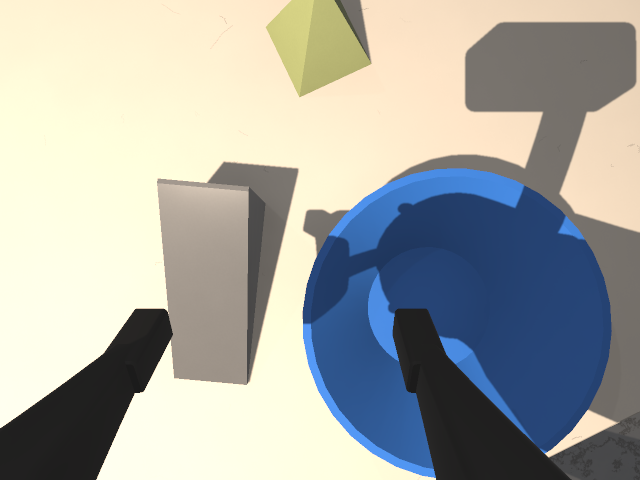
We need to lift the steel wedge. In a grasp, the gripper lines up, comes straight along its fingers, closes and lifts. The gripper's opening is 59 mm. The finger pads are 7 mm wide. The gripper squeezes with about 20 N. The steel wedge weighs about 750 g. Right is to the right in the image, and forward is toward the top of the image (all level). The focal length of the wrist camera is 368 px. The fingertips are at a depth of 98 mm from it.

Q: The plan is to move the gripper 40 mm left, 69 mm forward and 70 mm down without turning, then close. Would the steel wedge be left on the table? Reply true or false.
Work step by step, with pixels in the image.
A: Open fingertips: [148, 144] and [275, 144]
Their height above the table: 32 mm
Way in: clear.
Between the pads: nothing. They close 6 mm to the side of it.
Answer: true
